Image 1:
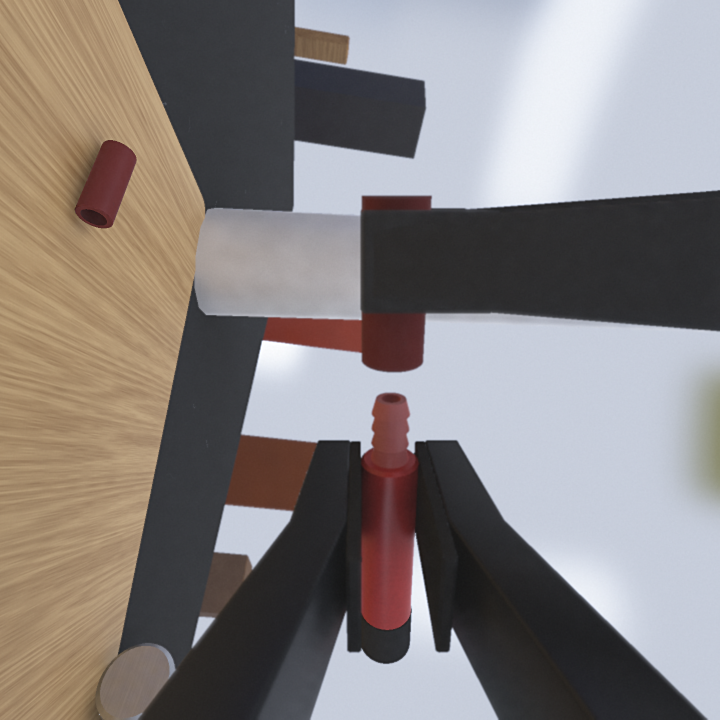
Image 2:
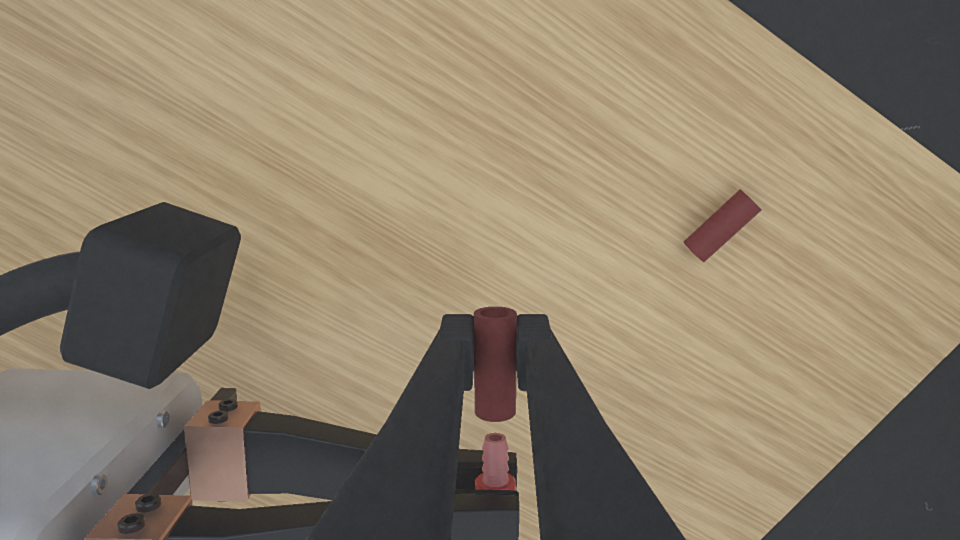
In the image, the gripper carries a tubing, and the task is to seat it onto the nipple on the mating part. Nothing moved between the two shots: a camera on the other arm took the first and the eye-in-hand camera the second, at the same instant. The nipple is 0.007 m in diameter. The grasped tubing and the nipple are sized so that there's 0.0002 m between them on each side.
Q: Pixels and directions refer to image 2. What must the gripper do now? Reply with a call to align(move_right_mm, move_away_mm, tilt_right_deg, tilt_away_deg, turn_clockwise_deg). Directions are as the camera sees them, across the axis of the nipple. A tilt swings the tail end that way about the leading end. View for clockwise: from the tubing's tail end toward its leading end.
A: align(0.0, 0.0, 0, 0, 0)
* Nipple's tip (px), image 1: (391, 398)
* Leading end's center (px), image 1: (392, 361)
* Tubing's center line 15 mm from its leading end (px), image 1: (394, 274)
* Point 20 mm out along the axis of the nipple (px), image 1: (394, 286)
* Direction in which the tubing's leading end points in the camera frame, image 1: [0.00, 0.94, 0.34]
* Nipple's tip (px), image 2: (495, 437)
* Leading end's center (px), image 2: (495, 413)
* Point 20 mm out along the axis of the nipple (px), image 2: (495, 365)
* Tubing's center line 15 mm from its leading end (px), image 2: (495, 358)
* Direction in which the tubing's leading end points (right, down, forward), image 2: [0.01, 0.97, 0.26]
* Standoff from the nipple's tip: 6.9 mm
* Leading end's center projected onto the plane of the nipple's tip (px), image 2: (495, 437)
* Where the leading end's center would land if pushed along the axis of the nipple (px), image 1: (391, 398)
